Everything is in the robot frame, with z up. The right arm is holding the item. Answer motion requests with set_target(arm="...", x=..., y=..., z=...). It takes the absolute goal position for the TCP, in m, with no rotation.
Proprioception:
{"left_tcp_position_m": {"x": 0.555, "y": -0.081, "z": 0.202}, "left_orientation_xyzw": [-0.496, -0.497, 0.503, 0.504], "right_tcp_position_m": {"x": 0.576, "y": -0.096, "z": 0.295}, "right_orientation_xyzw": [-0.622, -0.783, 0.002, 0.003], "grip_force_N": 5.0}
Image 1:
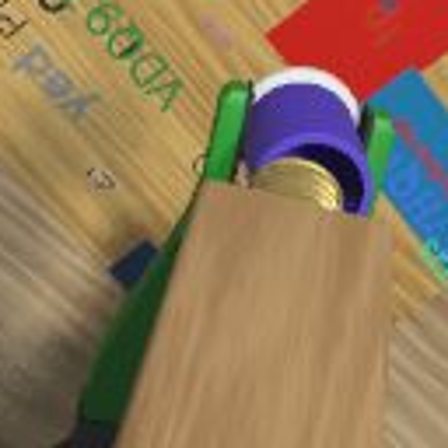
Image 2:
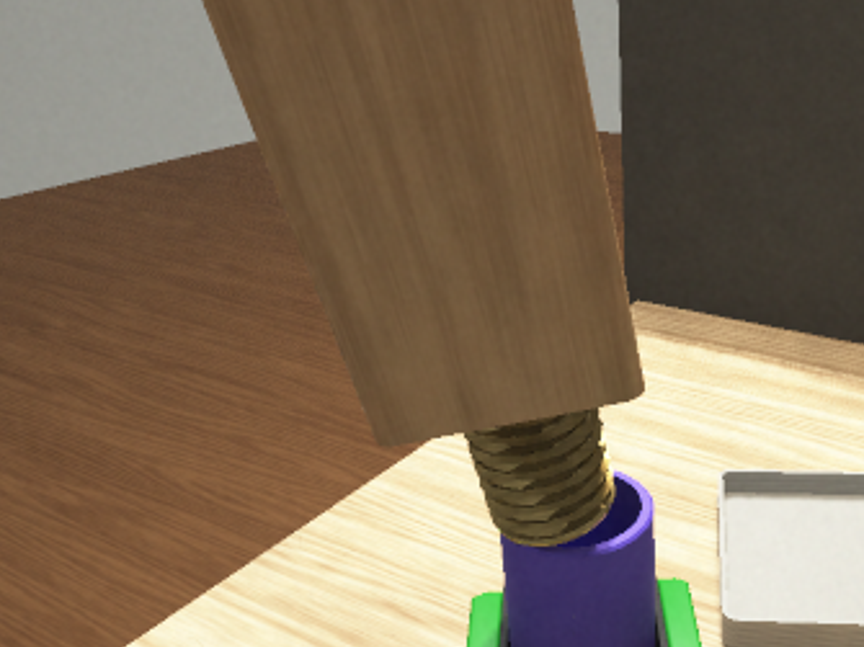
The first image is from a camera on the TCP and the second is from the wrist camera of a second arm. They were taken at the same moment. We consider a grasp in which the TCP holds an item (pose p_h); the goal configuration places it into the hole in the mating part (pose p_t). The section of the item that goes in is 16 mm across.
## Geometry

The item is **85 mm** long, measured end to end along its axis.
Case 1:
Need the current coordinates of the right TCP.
{"x": 0.576, "y": -0.096, "z": 0.295}
